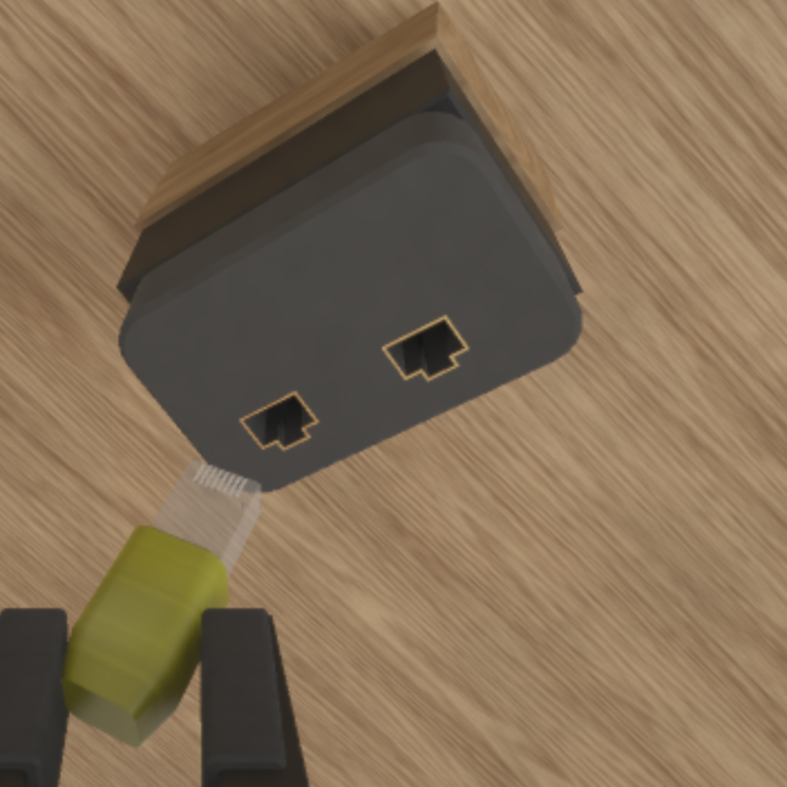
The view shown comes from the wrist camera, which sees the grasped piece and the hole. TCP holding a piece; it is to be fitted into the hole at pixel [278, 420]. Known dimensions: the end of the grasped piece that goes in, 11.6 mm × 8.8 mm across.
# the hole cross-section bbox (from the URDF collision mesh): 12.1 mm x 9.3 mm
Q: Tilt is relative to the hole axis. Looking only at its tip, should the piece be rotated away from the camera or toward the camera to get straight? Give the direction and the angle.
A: Away from the camera, 14°
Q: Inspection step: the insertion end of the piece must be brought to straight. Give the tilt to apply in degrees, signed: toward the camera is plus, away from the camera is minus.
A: -14°
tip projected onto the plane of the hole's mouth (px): (247, 364)
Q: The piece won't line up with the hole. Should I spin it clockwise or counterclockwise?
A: Spin it 36° counterclockwise.
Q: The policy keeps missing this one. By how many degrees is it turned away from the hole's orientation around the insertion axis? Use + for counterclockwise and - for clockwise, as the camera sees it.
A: -36°
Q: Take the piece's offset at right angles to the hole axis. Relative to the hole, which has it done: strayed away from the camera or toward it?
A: toward
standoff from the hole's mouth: 3.3 cm
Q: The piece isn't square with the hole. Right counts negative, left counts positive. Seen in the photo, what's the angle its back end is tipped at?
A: 17°
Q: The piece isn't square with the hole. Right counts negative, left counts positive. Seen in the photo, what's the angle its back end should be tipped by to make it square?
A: -17°
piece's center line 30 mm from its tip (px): (130, 657)
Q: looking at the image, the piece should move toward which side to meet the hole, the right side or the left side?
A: the right side
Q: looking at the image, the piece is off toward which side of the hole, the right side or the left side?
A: the left side
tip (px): (227, 483)
